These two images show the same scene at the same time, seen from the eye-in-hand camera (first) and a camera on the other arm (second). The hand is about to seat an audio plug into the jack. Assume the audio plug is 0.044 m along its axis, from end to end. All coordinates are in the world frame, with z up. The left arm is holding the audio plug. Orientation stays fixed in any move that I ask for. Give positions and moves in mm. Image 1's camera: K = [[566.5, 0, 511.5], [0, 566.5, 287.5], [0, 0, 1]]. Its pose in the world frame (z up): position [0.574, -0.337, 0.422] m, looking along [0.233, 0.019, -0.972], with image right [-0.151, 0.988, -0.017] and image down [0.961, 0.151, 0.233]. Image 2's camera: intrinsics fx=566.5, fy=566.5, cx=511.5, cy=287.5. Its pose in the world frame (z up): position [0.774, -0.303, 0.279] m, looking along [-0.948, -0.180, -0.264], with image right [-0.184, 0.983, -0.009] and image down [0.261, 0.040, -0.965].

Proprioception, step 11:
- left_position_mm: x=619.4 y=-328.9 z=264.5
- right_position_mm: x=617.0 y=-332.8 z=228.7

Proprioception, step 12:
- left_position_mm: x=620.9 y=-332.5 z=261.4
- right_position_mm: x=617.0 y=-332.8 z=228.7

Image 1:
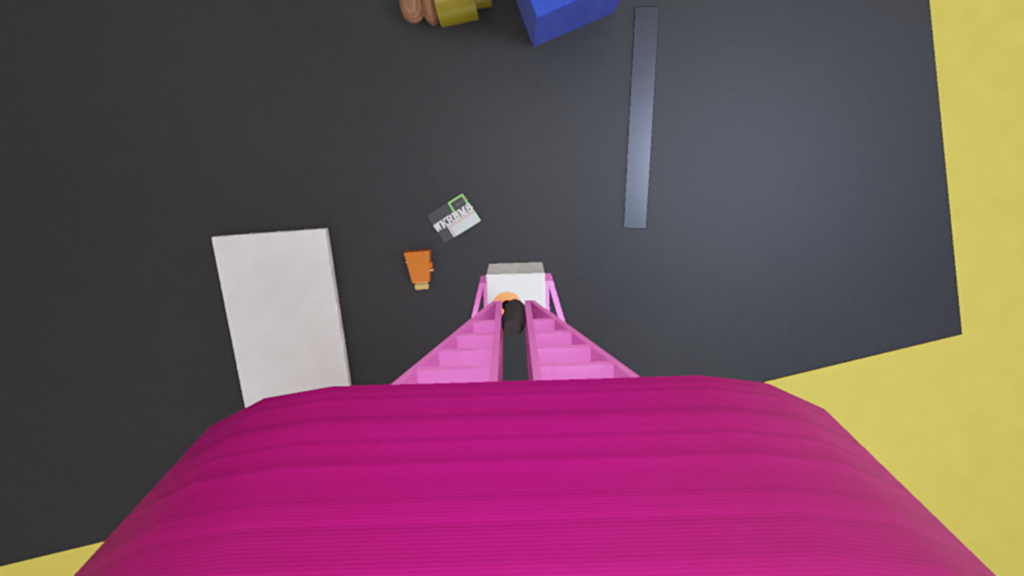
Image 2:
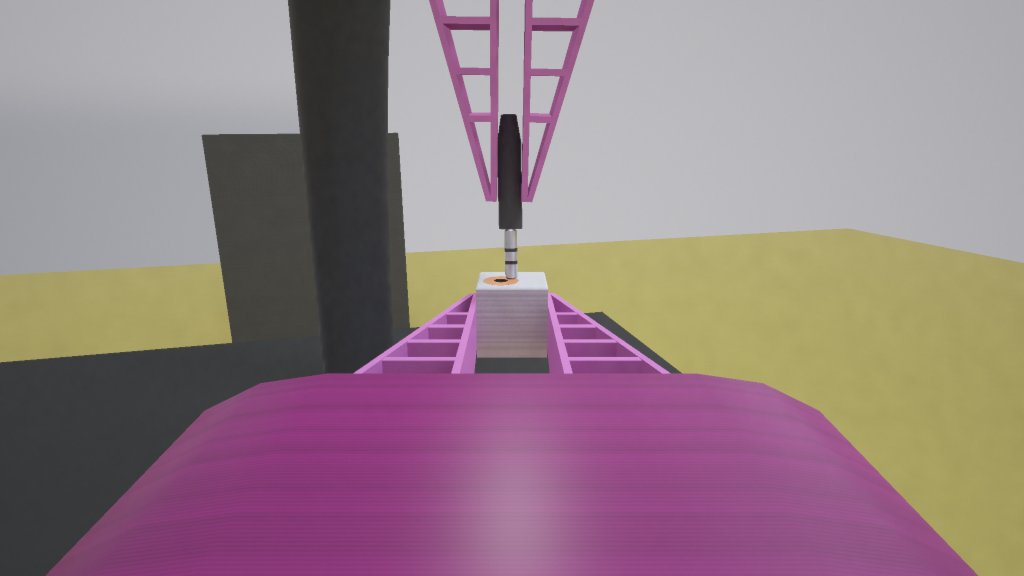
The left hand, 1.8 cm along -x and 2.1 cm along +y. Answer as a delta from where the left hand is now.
x=-18.0 y=21.0 z=0.0

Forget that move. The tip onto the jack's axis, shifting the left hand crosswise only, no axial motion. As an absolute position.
x=622.4 y=-335.2 z=261.4
